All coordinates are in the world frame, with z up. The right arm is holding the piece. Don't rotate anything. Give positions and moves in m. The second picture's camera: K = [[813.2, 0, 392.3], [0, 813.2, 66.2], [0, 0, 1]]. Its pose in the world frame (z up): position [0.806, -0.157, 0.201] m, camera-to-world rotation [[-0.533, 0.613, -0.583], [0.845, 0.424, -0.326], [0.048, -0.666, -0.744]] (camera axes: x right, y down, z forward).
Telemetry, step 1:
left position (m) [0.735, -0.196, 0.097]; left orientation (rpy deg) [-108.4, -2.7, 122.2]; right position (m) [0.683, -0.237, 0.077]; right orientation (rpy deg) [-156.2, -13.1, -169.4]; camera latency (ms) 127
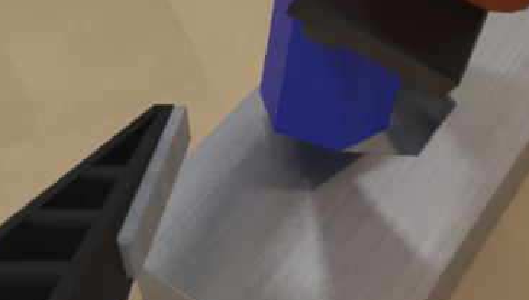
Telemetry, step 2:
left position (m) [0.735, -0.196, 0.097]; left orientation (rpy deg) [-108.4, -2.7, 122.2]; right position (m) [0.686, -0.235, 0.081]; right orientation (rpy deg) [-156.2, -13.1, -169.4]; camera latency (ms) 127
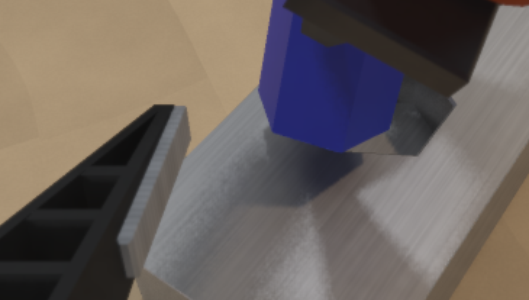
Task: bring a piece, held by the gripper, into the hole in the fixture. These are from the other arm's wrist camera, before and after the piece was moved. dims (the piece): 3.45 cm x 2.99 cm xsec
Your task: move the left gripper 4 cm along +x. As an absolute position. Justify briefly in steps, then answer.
Now at [0.735, -0.196, 0.097]
Move by [0.040, 0.000, 0.000]
x: 0.735 + 0.040 = 0.775
y: -0.196 + 0.000 = -0.196
z: 0.097 + 0.000 = 0.097
Final answer: [0.775, -0.196, 0.097]
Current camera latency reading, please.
127 ms
